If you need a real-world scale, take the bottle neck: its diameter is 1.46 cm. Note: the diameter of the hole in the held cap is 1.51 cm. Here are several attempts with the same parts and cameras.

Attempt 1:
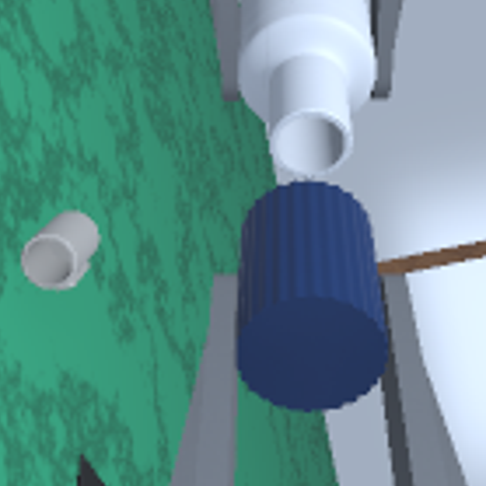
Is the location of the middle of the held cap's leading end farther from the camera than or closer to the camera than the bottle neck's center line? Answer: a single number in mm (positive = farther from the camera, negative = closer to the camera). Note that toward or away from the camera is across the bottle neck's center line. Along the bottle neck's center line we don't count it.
0.7
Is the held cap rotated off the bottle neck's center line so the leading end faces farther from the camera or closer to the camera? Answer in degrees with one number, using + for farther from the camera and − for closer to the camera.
6.4
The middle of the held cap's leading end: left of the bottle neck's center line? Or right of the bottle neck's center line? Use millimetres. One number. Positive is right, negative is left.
-1.5
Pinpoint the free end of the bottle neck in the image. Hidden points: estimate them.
(310, 145)

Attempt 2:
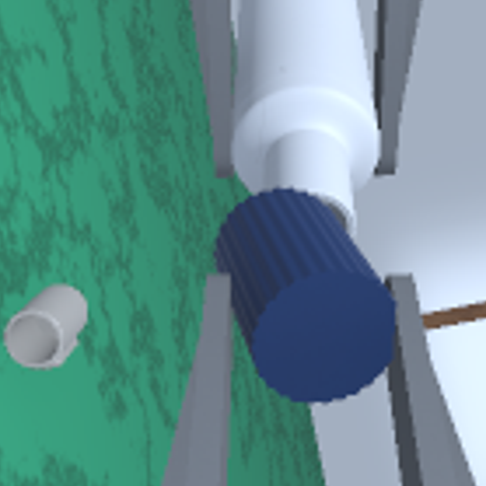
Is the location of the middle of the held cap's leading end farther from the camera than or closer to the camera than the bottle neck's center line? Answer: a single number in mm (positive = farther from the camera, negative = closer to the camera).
1.0
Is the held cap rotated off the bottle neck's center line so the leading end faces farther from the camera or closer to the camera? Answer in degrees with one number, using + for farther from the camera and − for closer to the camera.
11.5
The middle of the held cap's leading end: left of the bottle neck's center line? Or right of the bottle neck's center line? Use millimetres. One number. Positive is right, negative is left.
-5.2
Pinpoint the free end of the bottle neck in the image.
(309, 228)

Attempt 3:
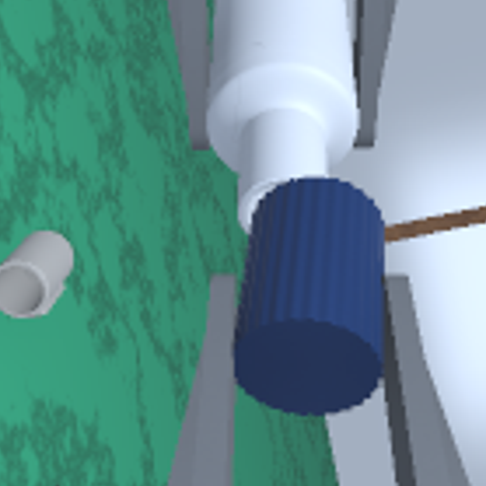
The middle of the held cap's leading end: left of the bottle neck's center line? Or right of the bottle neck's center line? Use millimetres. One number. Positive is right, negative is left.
5.1
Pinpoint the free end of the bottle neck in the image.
(283, 214)

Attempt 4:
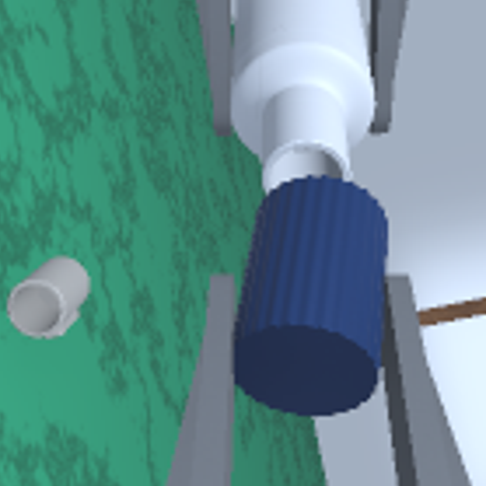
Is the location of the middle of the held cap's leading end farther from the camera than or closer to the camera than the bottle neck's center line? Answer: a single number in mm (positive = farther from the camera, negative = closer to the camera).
0.7
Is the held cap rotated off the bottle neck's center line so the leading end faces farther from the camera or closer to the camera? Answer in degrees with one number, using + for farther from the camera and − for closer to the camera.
-7.7
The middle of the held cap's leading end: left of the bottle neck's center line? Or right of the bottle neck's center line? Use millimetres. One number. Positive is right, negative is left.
2.0
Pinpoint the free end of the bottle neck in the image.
(306, 178)

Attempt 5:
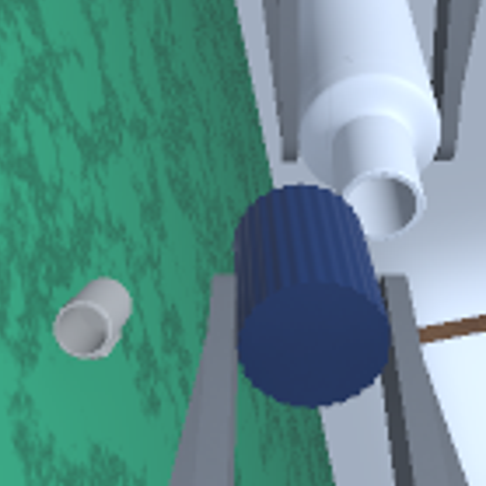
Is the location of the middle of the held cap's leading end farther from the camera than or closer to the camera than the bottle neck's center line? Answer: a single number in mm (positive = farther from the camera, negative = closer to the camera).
-3.4
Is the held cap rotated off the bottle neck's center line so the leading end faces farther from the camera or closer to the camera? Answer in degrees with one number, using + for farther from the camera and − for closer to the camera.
7.2
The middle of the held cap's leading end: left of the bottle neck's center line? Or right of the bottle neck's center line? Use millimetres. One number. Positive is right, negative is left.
-13.8
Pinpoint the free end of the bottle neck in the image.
(380, 207)

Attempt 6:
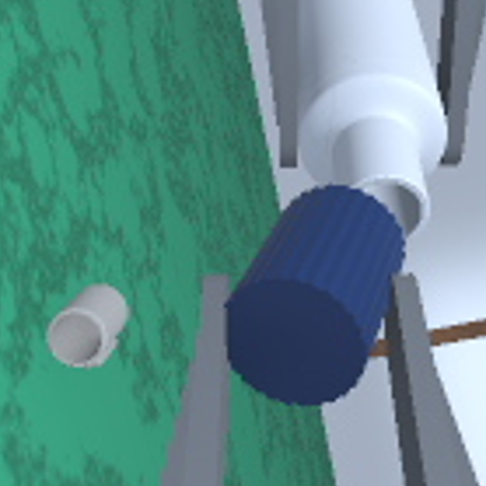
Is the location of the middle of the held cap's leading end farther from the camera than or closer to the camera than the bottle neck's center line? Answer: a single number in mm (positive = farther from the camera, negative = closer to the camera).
1.0
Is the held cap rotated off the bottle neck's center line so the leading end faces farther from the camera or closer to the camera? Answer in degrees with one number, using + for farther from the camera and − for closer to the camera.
9.9
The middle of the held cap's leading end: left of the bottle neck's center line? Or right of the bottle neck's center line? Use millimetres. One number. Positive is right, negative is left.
-7.4
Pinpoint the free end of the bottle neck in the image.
(383, 214)
